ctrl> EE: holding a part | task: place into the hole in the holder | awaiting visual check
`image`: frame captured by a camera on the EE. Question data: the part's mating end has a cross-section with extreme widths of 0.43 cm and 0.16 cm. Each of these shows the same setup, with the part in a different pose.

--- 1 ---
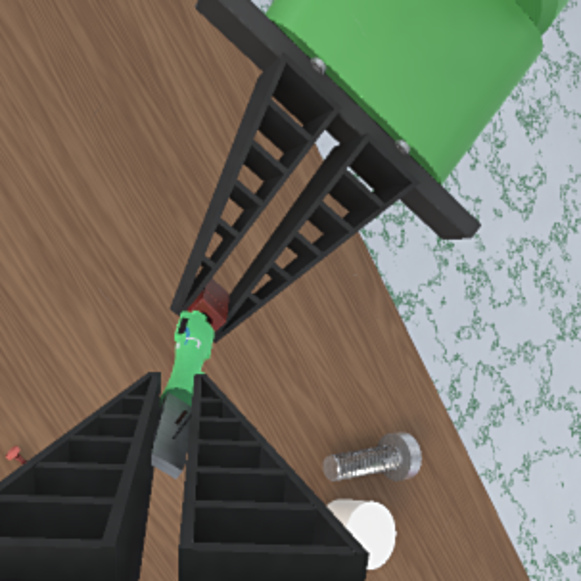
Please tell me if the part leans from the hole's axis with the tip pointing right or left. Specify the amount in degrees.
0 degrees
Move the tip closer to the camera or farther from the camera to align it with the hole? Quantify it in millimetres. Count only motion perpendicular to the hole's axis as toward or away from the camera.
farther, 1 mm
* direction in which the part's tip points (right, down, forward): [0.05, -0.48, 0.88]
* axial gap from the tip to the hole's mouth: 2 mm

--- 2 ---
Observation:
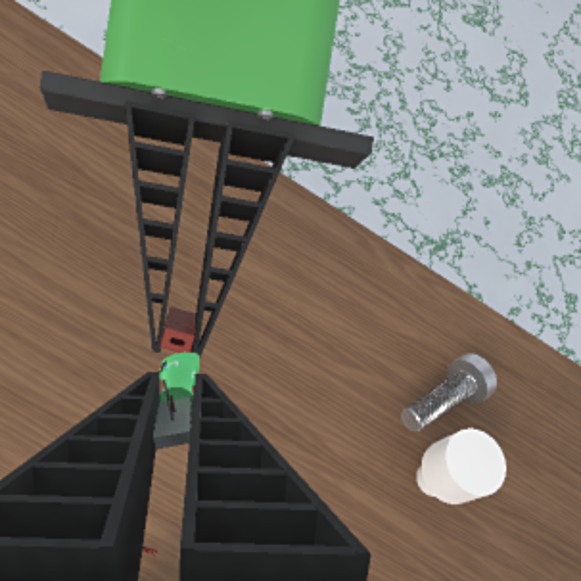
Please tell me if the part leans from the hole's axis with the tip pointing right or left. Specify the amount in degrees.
0 degrees
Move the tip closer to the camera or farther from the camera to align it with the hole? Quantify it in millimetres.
farther, 2 mm
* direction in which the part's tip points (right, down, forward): [-0.05, -0.28, 0.96]
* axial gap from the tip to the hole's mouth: 18 mm

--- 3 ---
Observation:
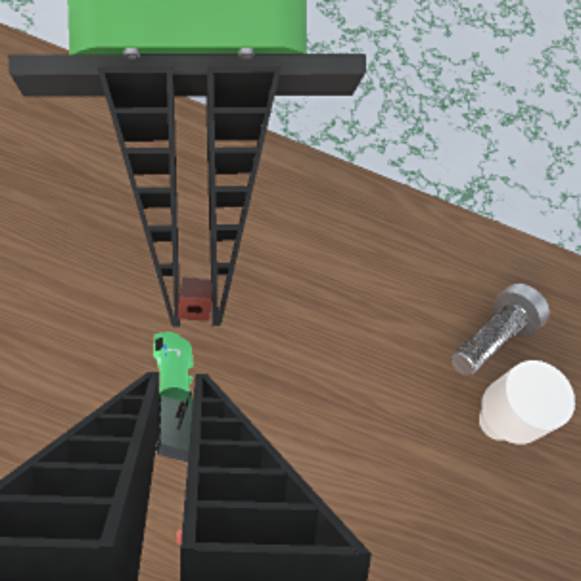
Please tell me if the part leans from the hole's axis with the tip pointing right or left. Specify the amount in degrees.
left, 3 degrees
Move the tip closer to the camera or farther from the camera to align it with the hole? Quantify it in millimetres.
closer, 6 mm
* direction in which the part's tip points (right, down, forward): [-0.08, -0.38, 0.92]
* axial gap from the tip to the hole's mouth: 9 mm

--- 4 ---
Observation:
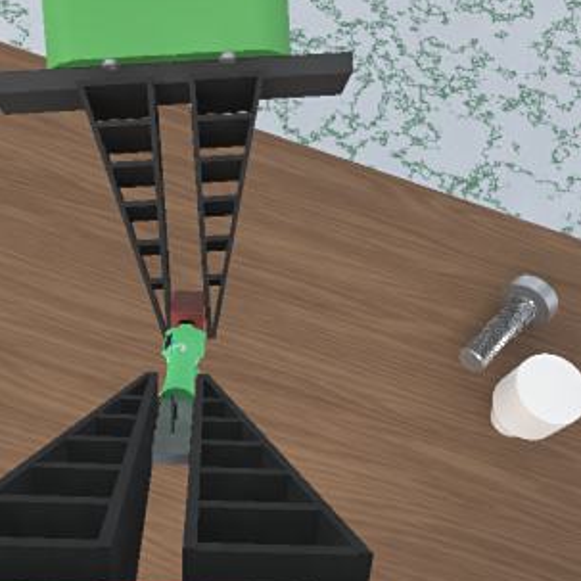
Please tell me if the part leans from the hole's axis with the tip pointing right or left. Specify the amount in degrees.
0 degrees
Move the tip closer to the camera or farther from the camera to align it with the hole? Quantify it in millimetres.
0 mm
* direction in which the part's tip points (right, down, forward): [-0.02, -0.43, 0.90]
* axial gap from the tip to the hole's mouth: 2 mm

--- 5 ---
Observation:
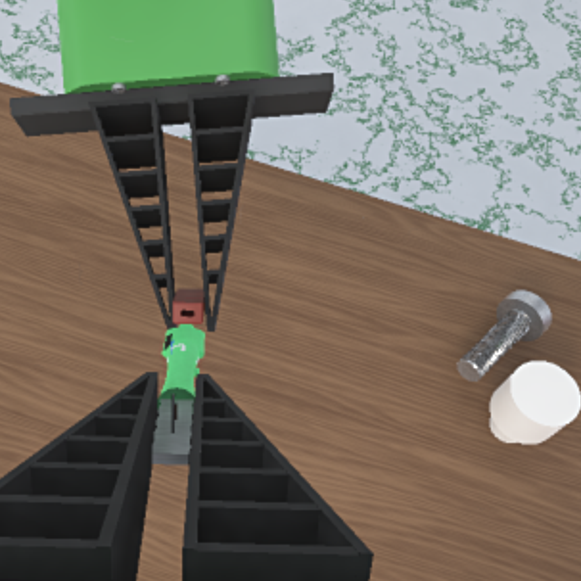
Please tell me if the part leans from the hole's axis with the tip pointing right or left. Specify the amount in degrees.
left, 1 degree
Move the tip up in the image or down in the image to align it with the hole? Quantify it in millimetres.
down, 2 mm
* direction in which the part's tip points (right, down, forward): [-0.02, -0.43, 0.90]
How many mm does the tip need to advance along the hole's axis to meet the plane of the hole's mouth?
Hard to tell from nearly end-on: roughly 21 to 45 mm. A side view would settle it.

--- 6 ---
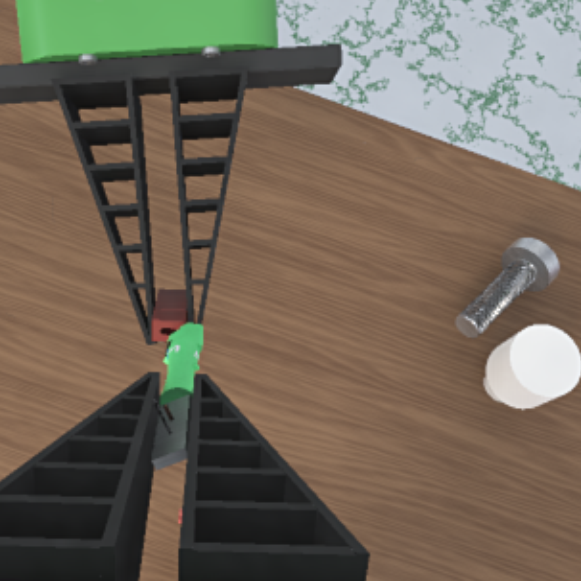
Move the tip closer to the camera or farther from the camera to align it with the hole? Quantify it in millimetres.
farther, 3 mm
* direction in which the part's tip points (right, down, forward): [-0.02, -0.43, 0.90]
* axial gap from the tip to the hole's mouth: 1 mm
